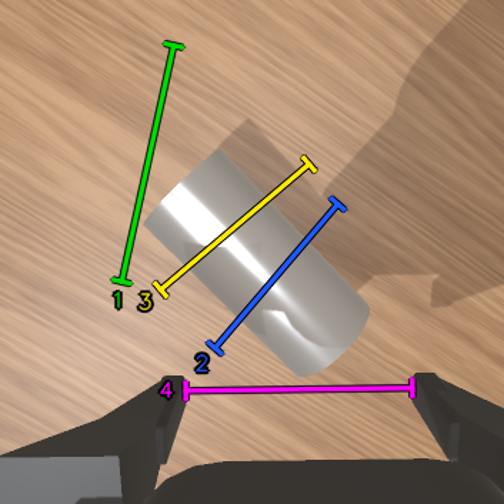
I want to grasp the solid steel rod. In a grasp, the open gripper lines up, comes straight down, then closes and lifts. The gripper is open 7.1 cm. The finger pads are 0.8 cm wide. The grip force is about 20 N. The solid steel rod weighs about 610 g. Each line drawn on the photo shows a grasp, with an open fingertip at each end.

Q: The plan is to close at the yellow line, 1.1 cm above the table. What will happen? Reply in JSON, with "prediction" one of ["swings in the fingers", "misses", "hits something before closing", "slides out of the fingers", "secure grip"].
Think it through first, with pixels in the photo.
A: Open fingertips: [160, 289] and [309, 164]
Way in: clear.
The fingers overlap it by 2.6 cm from their tips.
Width at the pads: 3.6 cm
Once gripped, the pads press on it head-on.
Weight: about 610 g
Center of mass: [258, 265], 1.5 cm horizontally from the middle of where it's gripped
The pads can hold that.
Answer: {"prediction": "secure grip"}
